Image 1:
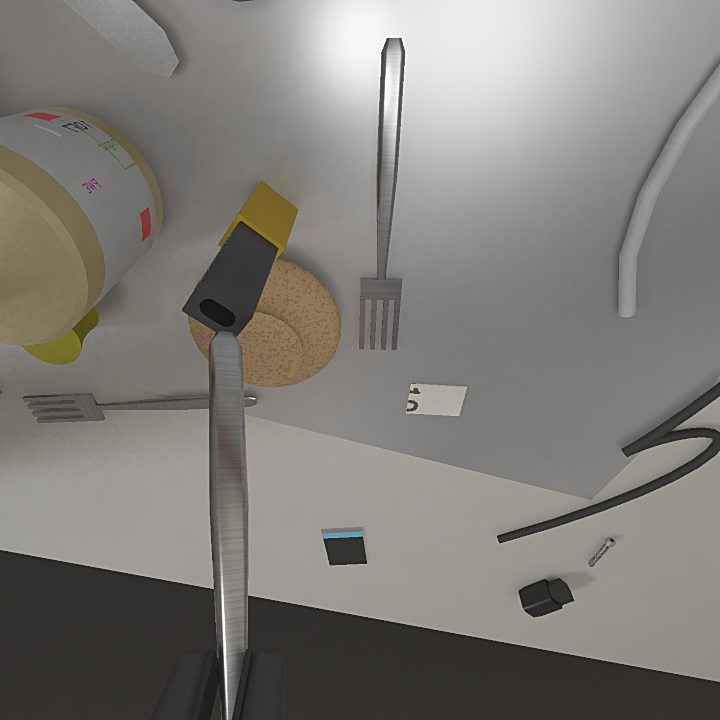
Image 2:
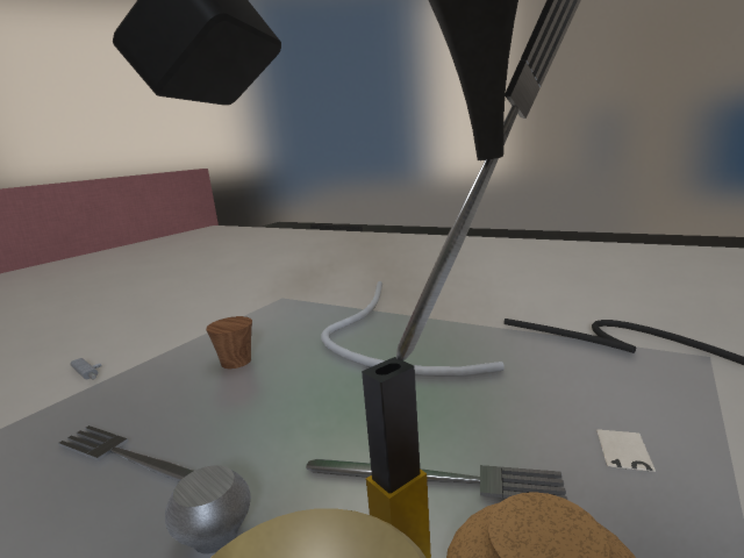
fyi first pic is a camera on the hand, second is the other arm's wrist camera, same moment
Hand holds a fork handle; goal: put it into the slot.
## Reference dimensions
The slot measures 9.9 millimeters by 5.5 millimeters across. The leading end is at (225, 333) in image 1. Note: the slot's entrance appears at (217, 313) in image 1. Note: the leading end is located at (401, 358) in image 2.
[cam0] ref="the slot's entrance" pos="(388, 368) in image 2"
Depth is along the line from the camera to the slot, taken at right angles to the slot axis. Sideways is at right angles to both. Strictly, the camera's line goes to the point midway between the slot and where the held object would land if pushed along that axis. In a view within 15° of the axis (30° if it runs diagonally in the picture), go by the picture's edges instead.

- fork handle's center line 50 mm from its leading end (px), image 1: (230, 537)
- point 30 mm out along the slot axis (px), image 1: (180, 387)
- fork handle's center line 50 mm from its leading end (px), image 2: (462, 222)
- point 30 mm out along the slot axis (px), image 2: (381, 285)
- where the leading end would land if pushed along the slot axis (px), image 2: (401, 366)
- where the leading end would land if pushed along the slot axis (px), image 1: (227, 327)

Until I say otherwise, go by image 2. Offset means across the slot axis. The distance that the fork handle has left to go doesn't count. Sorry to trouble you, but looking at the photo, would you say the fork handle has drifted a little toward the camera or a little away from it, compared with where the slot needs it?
away

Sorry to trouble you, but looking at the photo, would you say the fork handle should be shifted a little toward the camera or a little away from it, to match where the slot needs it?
toward

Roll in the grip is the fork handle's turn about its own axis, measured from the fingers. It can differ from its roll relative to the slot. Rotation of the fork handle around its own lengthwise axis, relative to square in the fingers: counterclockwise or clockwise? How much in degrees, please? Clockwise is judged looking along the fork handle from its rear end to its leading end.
clockwise, 25°

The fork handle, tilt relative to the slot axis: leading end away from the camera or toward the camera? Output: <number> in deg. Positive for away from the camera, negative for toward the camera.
-5

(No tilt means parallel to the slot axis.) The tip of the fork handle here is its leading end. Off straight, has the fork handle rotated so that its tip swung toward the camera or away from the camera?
Toward the camera

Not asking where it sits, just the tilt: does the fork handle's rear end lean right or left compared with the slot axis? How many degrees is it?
right, 27°

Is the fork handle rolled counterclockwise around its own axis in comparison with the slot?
yes

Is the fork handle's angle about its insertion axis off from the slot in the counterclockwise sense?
Yes.

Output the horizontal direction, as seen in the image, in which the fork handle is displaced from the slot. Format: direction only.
right

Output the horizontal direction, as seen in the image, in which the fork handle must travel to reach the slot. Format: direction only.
left

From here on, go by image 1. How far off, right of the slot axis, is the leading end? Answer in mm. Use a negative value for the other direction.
3.9
